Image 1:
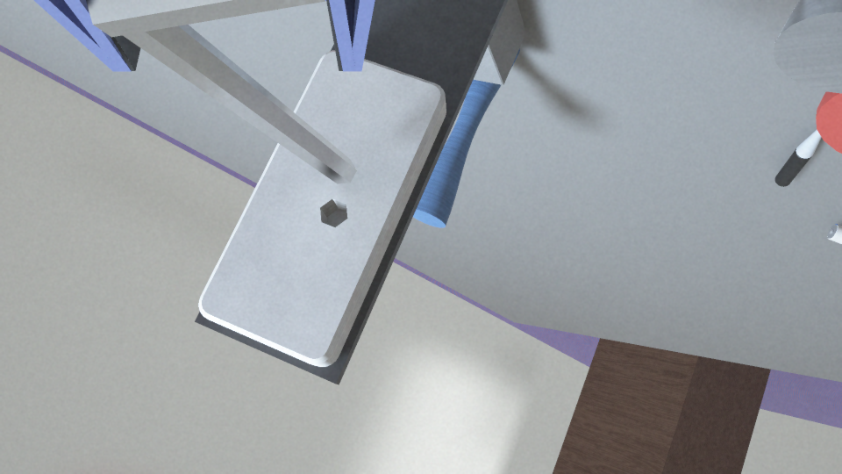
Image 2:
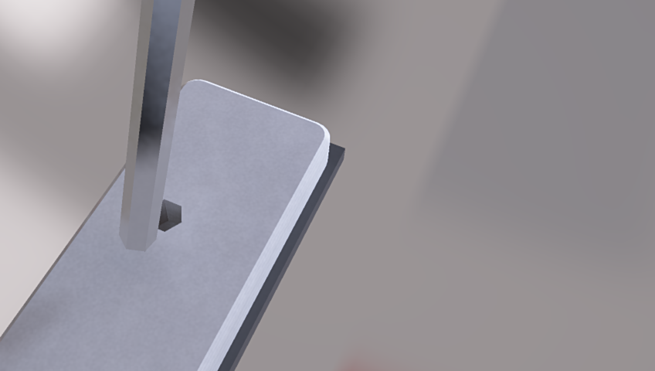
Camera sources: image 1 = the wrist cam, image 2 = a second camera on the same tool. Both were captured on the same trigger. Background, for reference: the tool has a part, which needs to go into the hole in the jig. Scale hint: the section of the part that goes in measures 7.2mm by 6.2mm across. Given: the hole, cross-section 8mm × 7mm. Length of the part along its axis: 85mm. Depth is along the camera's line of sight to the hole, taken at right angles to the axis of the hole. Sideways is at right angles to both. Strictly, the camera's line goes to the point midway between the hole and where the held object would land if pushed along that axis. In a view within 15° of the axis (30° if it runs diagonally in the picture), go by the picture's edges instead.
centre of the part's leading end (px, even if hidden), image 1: (344, 172)
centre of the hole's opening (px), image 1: (333, 213)
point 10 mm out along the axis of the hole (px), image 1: (325, 200)
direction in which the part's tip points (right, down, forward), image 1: [0.25, 0.18, 0.95]
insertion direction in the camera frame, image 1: [0.07, 0.27, 0.96]
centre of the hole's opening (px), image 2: (164, 215)
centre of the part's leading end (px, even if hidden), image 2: (137, 238)
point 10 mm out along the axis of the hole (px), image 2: (159, 188)
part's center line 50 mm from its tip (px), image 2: (161, 49)
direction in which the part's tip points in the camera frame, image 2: [-0.25, 0.61, 0.75]
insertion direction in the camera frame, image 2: [-0.07, 0.56, 0.82]
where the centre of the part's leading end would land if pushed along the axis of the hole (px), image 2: (141, 252)
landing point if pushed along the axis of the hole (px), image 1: (348, 180)

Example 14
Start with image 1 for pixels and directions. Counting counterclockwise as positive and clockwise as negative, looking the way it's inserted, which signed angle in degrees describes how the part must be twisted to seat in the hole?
-23°

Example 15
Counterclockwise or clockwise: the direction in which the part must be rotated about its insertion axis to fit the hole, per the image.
clockwise

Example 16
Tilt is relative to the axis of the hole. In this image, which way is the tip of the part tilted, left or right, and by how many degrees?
Right, 12 degrees

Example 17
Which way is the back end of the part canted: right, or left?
It's canted left.

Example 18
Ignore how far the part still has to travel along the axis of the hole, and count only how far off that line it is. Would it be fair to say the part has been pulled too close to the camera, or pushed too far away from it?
pushed
